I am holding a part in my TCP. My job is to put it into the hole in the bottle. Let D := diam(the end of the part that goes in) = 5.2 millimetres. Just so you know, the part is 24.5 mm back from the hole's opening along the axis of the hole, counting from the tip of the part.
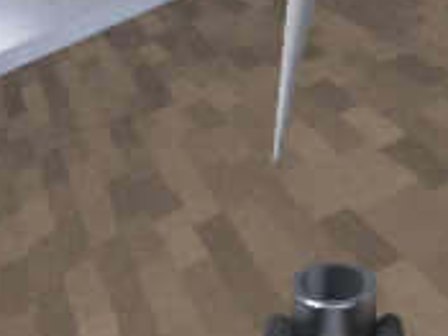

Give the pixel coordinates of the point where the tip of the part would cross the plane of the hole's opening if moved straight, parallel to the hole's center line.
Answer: (280, 276)

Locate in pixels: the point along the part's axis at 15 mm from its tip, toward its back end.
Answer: (288, 75)

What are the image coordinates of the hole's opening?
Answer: (334, 282)

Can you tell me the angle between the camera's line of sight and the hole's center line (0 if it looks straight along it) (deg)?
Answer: 58

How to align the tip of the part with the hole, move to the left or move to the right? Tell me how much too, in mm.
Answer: 10.3 mm right

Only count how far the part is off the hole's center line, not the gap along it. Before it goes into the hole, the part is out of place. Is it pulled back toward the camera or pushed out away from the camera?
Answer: Pushed out

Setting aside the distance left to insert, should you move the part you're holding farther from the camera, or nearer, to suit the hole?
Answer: Nearer

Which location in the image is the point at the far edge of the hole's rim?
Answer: (332, 264)

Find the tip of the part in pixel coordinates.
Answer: (275, 159)

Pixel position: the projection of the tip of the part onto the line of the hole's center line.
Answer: (333, 164)

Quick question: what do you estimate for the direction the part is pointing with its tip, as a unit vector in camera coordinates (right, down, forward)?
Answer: [-0.18, 0.93, 0.31]

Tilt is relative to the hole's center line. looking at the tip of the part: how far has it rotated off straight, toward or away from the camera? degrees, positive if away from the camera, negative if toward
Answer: -11°

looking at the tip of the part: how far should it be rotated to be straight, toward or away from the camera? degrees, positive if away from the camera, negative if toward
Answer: +11°
